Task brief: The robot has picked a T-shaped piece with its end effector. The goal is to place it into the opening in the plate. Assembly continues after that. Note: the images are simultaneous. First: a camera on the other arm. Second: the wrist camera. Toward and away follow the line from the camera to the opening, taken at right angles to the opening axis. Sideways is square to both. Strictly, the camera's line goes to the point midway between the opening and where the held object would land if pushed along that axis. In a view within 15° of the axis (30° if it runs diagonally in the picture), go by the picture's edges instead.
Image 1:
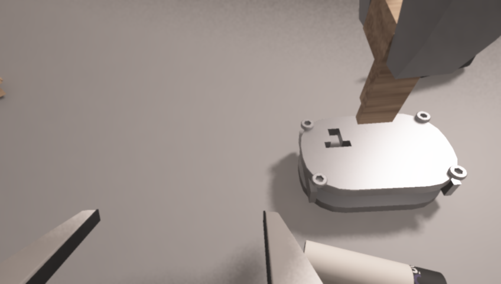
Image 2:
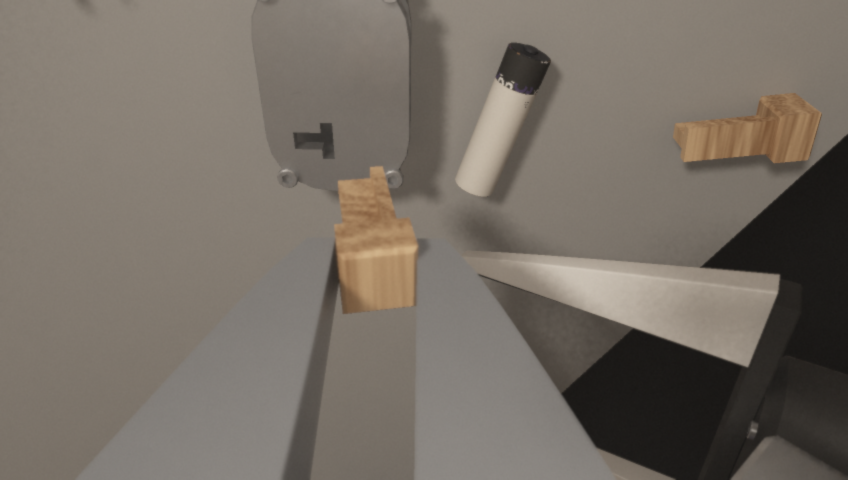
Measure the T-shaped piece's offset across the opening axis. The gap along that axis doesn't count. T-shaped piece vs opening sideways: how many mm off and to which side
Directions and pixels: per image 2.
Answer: 16.1 mm, right

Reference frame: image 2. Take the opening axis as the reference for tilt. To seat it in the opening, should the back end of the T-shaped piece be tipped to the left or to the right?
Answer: left

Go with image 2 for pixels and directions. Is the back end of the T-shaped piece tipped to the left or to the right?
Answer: right

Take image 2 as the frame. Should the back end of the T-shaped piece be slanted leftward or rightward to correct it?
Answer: It should be slanted leftward.

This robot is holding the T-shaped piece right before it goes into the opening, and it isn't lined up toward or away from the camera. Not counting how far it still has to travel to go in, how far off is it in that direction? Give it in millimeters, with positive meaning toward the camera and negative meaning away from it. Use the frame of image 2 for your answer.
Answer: +8.0 mm

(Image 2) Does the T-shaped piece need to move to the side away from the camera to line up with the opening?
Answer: Yes

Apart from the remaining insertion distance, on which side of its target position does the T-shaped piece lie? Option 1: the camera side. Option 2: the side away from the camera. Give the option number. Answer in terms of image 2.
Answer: 1
